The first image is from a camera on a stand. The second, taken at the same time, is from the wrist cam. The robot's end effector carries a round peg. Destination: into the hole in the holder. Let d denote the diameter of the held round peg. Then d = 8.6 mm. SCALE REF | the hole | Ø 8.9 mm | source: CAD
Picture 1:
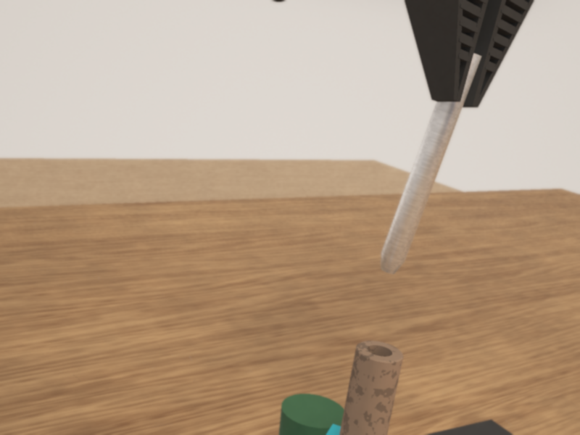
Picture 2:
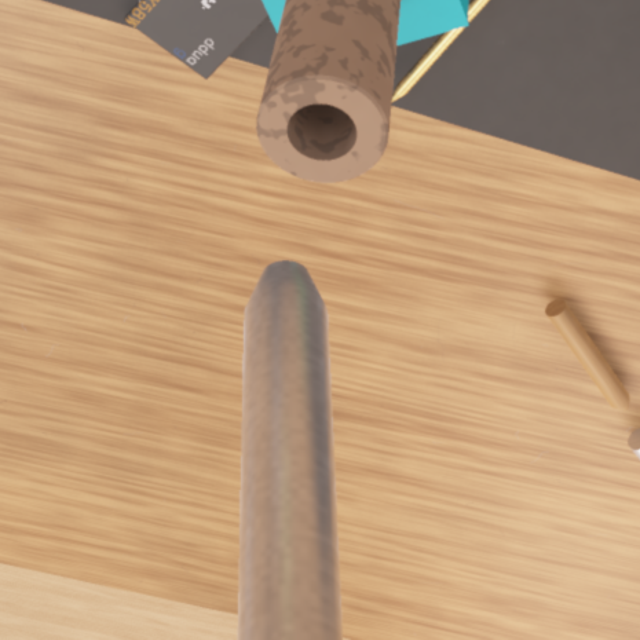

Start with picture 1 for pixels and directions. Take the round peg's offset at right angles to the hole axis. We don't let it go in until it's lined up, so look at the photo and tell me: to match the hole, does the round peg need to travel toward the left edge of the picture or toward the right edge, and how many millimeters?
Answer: Toward the right edge, 2.7 mm
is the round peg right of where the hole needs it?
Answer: no
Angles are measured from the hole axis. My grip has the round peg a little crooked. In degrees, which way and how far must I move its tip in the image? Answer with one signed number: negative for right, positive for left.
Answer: -9°
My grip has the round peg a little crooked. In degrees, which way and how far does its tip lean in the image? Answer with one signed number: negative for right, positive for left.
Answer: 9°
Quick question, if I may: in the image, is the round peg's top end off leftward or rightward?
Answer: It is off 9° rightward.
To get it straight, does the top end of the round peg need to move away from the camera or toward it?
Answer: Toward
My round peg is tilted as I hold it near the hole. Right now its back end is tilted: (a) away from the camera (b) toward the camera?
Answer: a
